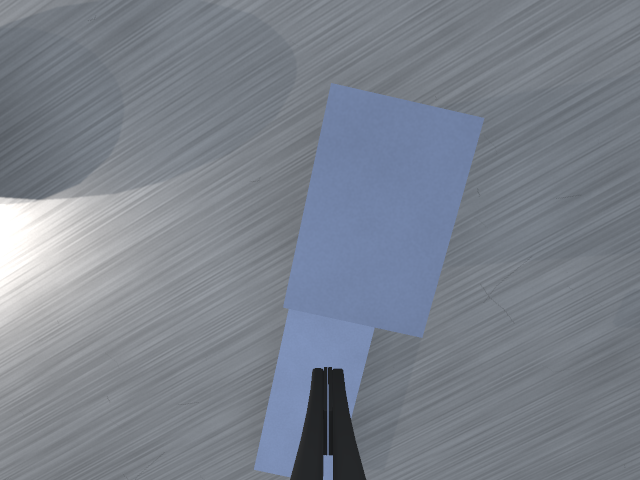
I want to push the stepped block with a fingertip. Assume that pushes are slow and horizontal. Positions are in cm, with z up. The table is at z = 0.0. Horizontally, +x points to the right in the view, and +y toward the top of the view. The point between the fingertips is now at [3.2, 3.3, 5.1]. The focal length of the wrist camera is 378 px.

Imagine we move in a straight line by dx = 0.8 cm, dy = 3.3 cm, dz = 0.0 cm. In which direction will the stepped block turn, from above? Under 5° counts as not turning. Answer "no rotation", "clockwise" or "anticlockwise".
no rotation

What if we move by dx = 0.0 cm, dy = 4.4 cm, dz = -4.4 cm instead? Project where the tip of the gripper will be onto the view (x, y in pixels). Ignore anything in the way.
[328, 227]

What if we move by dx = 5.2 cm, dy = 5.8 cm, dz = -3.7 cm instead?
[466, 193]

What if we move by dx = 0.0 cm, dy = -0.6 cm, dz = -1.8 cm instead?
[327, 374]
